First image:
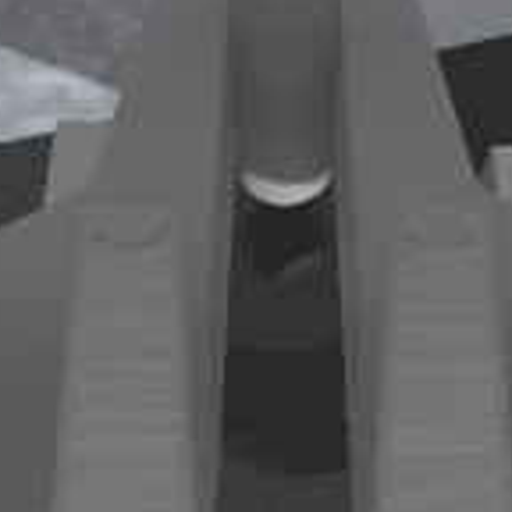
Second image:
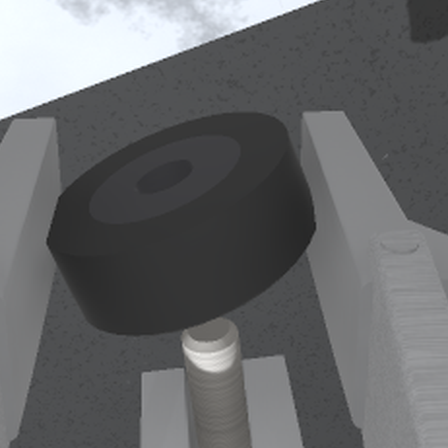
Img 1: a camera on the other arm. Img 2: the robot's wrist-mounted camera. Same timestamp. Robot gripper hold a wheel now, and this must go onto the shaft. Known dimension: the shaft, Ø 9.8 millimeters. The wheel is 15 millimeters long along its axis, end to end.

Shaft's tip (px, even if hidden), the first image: (284, 167)
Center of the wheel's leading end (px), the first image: (284, 237)
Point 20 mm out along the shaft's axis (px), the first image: (284, 259)
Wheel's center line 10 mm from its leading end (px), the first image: (305, 275)
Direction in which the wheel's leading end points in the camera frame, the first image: [-0.24, -0.57, -0.78]
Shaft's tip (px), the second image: (208, 328)
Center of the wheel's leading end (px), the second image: (198, 253)
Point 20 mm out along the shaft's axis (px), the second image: (194, 226)
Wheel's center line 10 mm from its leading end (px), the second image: (175, 202)
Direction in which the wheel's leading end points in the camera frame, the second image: [0.36, 0.88, 0.30]
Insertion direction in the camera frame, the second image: [0.12, 0.93, 0.35]
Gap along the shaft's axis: 14.8 mm
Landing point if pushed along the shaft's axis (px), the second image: (208, 328)
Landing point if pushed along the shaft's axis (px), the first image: (284, 167)

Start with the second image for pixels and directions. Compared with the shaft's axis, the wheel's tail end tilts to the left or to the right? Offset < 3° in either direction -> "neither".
Left

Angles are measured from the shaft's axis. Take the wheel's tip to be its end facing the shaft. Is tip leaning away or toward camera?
toward

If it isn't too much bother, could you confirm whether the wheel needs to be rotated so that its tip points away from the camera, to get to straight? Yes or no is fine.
Yes
